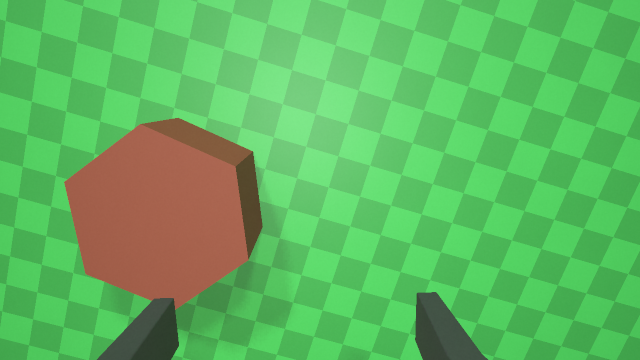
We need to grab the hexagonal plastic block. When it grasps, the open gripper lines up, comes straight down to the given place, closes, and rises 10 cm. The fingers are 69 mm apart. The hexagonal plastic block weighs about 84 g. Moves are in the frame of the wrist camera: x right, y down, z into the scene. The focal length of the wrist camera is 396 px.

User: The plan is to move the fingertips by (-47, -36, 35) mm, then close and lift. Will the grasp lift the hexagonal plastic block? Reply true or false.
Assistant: true

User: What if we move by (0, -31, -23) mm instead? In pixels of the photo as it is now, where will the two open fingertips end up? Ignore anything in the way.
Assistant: (140, 223) and (440, 216)

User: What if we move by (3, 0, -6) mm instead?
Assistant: (180, 331) and (434, 325)
